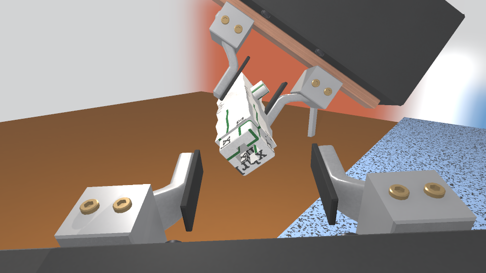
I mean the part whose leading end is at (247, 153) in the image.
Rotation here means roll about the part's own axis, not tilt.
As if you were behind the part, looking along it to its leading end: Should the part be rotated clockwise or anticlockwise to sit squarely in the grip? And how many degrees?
clockwise, 19.1°

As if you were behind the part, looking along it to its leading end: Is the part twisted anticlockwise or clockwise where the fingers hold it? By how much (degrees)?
anticlockwise, 19.1°

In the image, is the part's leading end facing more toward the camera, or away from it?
toward

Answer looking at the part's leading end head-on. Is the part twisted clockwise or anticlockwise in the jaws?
clockwise
